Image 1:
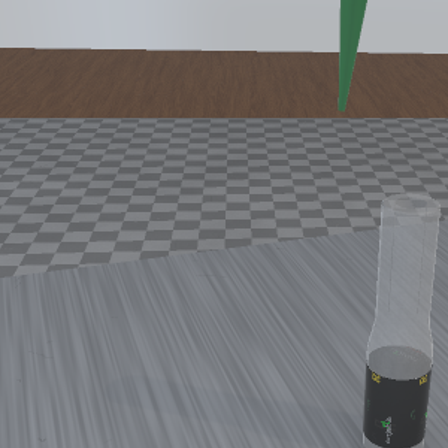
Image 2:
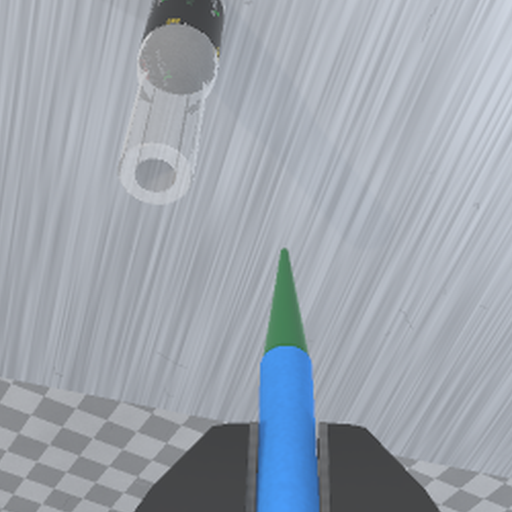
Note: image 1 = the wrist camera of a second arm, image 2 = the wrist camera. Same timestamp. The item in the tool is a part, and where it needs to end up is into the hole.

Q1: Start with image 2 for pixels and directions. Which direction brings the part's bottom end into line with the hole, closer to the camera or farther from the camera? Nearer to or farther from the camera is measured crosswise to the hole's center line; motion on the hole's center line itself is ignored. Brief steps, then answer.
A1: Image 2: tip at [284, 251], hole at [155, 175]
Image 1: tip at [341, 110], hole at [411, 202]
Let g be the gap along the axis, d the offset away from image 2's camera, and s the offset to the right in image 2
s ≈ 24.3 mm
In image 2 it looks 8.0 mm out along the axis: 0.59 g + 0.8 d - 0.09 s = 8.0
In image 1 it looks 17.7 mm out along the axis: 0.94 g + 0.27 d - 0.2 s = 17.7
Solving: g = 25.8 mm, d = -6.3 mm
Answer: Farther
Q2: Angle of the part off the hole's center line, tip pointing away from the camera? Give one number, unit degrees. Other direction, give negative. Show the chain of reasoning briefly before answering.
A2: Tip at [284, 251]
50 mm back along its center line: [287, 464]
If it were straight, that would be at [280, 506]
The difference has a component of 38.7 px closer to the camera
At about 4.98 px/mm, that's 38.7 / 4.98 = 7.8 mm
Its rear end leans asin(7.8 / 50) = 9° that way, so its tip points farther from the camera
Answer: +9
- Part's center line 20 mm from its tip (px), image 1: [353, 6]
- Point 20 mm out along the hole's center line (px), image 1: [417, 119]
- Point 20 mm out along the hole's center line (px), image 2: [141, 242]
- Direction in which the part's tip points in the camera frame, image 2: [-0.01, -0.51, 0.86]
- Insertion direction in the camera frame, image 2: [0.01, -0.64, 0.77]
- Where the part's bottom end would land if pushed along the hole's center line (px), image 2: [285, 163]
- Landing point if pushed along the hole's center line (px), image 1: [338, 228]
